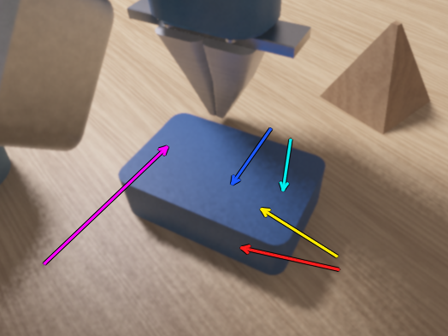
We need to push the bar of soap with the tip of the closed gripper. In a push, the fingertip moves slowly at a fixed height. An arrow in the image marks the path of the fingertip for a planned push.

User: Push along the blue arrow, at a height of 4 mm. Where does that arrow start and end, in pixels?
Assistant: From [270, 129] to [232, 183]

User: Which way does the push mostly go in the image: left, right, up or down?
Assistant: down

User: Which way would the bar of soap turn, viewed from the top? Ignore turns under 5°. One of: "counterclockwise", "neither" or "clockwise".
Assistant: neither
